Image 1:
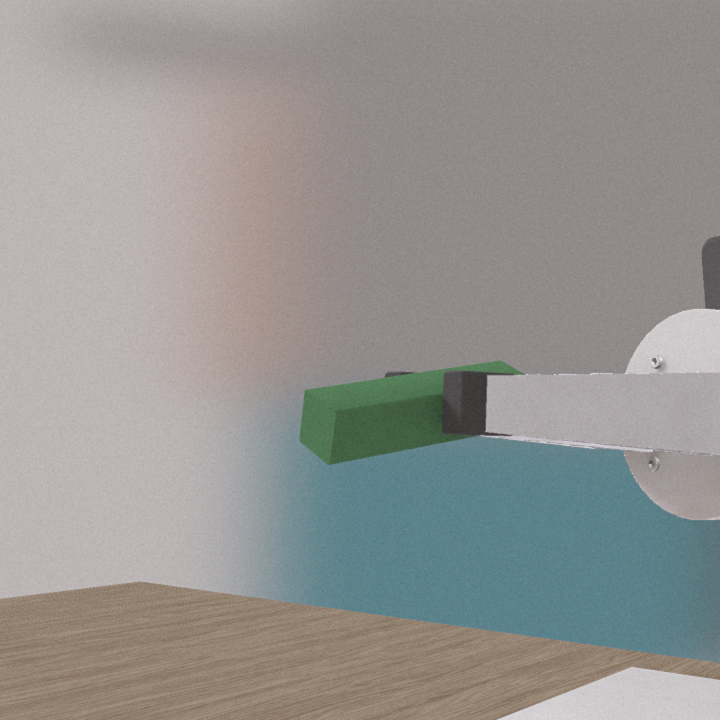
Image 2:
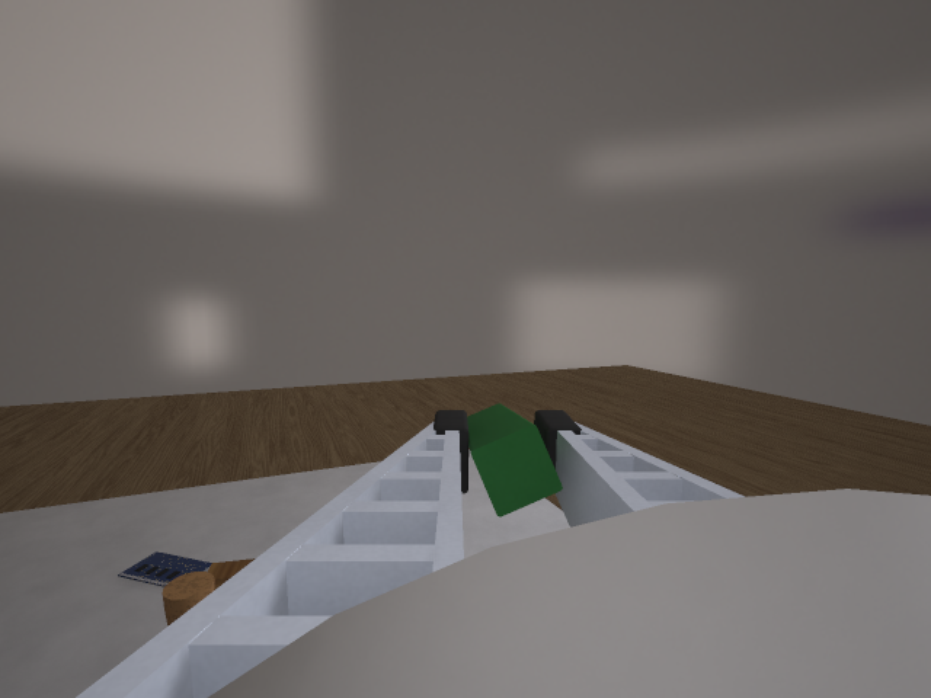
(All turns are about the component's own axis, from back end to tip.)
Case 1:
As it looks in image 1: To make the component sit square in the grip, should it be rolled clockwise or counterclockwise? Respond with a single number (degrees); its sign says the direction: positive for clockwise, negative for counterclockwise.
-23
